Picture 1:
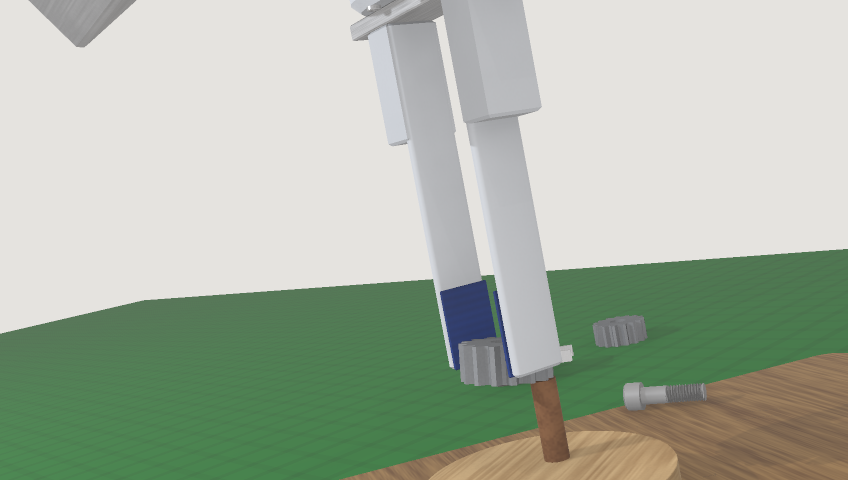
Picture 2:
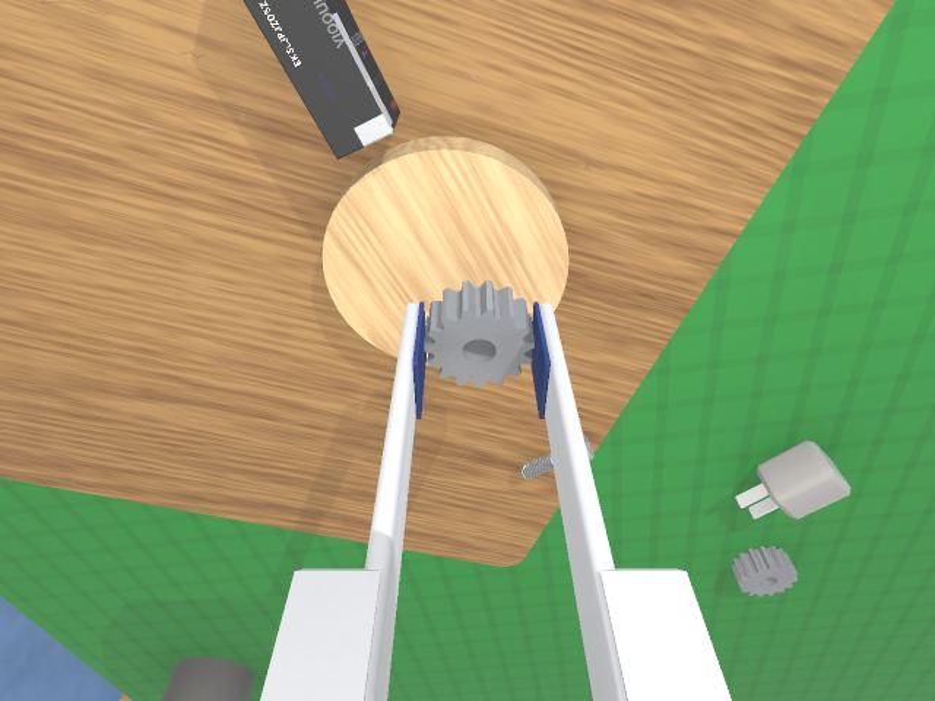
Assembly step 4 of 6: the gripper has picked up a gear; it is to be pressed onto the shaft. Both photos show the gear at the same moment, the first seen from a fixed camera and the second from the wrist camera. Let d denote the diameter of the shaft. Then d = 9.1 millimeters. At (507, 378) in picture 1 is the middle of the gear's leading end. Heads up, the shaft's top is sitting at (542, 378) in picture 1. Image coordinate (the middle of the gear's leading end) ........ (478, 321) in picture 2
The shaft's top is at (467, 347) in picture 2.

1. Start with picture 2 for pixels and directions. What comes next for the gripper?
Swing the gear's rear end 8 degrees nearer to the camera, pivoting on its leading end. Move the gear 3.6 mm to the left and 12.4 mm further from the camera. Then slide it straight on.
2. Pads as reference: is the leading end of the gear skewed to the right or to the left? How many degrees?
Right, 1 degree
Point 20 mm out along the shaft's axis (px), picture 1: (532, 323)
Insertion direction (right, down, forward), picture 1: [0.19, 0.98, 0.05]
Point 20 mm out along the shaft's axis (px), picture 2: (468, 388)
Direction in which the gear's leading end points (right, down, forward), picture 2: [0.01, -0.69, 0.72]
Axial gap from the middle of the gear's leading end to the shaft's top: 3.2 mm
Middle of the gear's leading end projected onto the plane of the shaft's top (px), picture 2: (478, 315)
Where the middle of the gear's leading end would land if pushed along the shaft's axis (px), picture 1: (508, 387)
